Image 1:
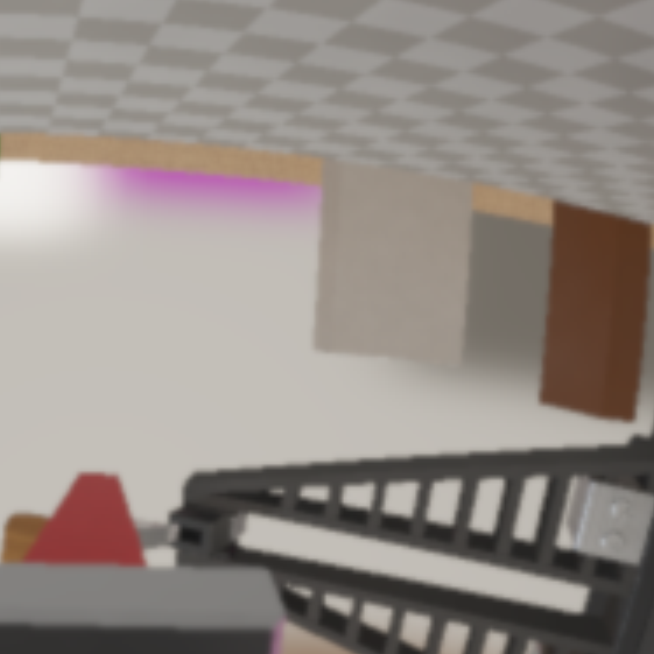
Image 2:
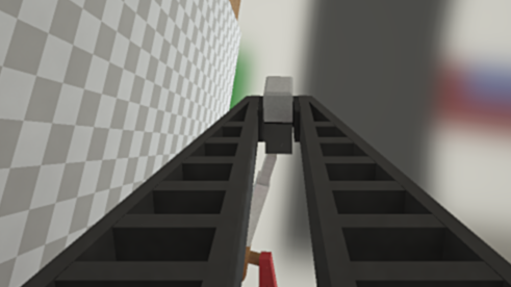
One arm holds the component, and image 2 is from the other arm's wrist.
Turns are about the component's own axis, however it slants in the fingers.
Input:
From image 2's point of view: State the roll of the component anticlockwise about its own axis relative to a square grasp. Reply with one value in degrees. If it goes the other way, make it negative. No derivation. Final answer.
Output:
1.5
